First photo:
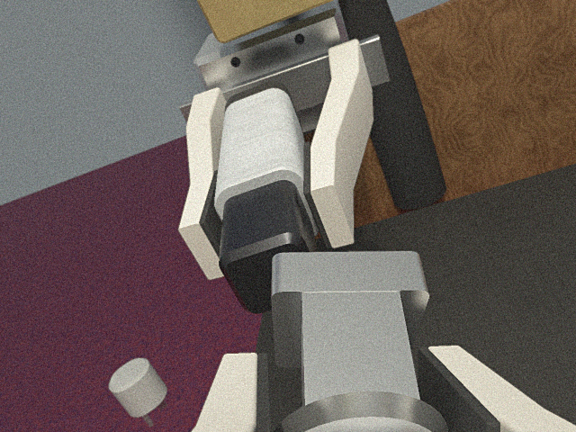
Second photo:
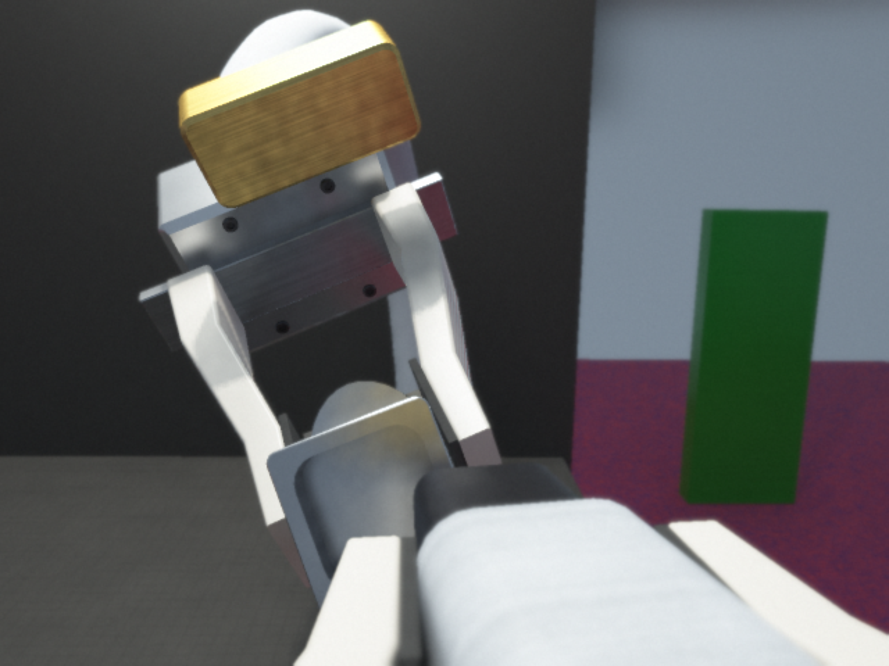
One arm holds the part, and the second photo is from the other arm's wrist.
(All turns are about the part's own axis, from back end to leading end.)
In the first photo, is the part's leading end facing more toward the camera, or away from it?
away
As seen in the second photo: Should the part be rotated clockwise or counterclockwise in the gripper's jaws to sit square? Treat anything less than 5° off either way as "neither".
neither
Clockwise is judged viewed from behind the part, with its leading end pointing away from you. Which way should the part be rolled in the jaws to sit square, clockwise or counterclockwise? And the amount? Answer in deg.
clockwise, 2.2°
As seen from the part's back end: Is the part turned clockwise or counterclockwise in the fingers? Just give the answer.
counterclockwise
